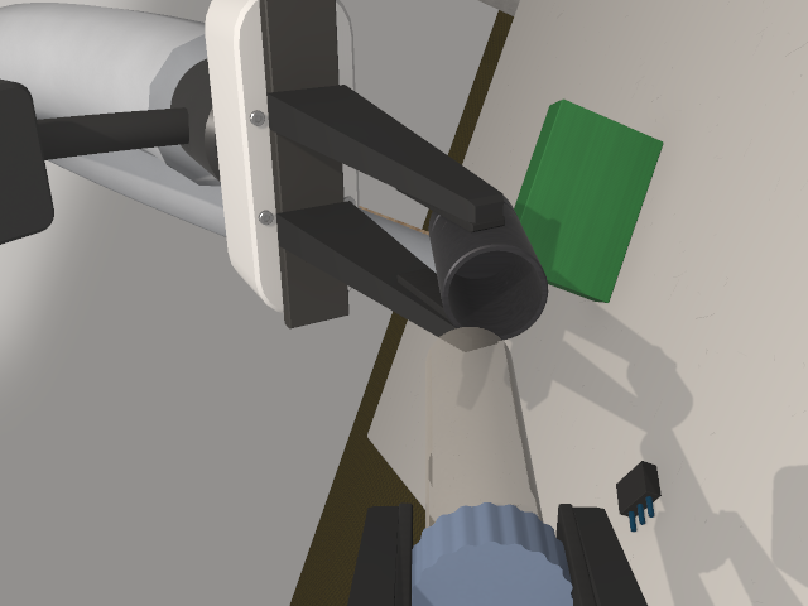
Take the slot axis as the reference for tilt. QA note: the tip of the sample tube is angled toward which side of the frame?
Right
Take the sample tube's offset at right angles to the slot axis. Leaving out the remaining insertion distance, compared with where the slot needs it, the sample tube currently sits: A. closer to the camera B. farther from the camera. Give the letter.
B
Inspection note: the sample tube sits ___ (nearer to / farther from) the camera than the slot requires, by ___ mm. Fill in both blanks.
Farther from, 15 mm
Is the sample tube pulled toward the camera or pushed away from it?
pushed
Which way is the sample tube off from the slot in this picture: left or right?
left
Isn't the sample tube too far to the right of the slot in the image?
No
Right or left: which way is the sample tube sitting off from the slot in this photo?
left
